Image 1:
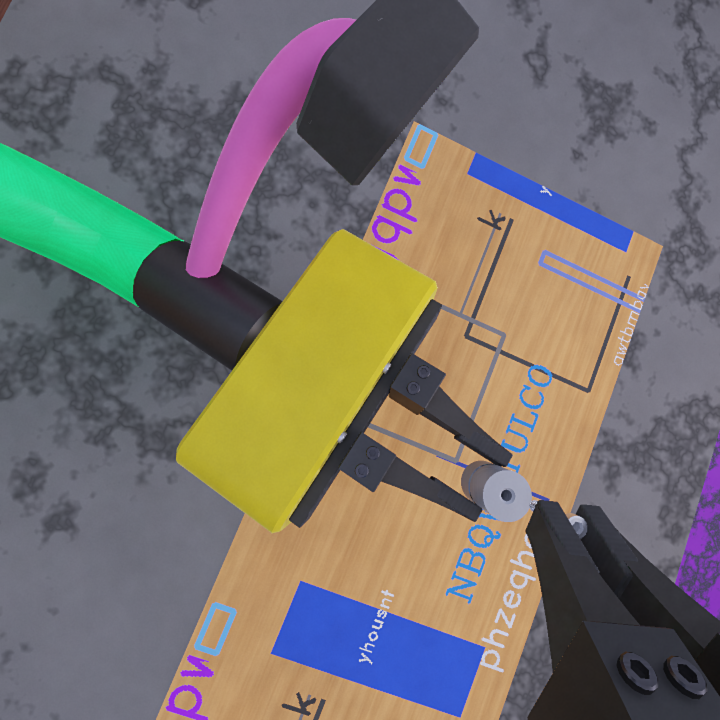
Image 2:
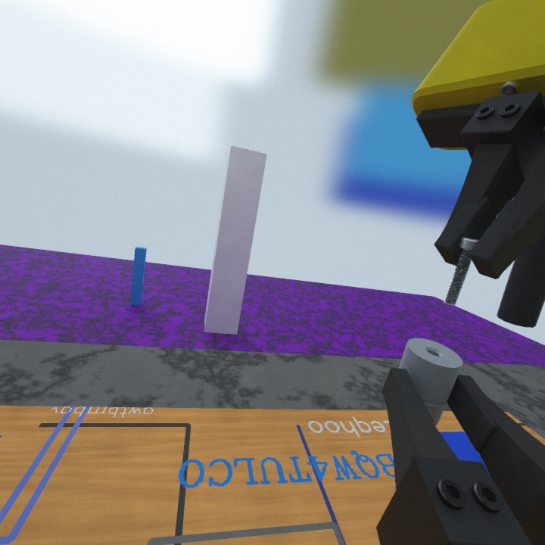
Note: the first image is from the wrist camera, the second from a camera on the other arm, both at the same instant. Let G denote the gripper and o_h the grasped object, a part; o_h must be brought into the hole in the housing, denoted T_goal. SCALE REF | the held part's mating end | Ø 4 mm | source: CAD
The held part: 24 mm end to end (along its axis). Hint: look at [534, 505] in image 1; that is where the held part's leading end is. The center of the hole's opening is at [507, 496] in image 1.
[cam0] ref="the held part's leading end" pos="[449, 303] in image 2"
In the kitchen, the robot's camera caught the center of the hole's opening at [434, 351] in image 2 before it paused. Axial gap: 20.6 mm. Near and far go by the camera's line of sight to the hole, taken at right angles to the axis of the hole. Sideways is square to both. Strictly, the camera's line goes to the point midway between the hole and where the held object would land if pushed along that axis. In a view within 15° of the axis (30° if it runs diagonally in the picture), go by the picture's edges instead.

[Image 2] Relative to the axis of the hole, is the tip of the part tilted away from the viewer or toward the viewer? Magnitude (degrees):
0 degrees

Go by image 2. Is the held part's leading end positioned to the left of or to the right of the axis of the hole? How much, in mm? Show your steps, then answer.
Tip at [449, 303], hole at [434, 351]
Gap along the axis ≈ 20.6 mm
Pushed straight in, it lands at [431, 351]
Its miss has a component of 2.3 px to the left
Scale that way ≈ 3.04 px/mm
Offset = 2.3 / 3.04 = 0.8 mm
Final answer: 0.8 mm left
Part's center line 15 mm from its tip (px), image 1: [559, 518]
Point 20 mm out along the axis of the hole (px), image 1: [532, 509]
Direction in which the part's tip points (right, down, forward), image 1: [-0.06, 0.13, 0.99]
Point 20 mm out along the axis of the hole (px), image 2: [451, 304]
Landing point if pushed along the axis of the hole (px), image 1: [508, 492]
